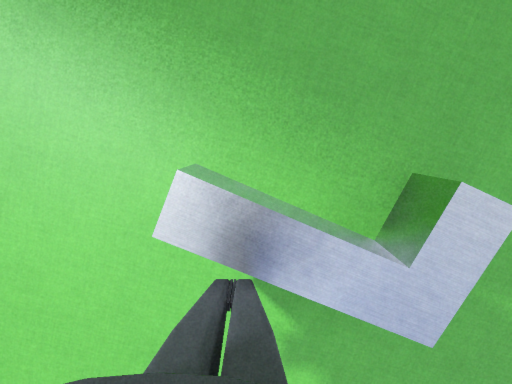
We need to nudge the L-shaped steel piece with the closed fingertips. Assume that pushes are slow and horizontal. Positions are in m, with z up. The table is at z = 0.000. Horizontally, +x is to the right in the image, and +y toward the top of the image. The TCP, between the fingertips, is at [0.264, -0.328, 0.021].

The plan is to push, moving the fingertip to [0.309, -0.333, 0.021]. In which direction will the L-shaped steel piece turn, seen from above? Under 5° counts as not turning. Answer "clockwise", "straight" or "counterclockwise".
straight

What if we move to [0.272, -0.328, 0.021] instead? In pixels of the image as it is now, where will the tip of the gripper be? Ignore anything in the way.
[250, 283]
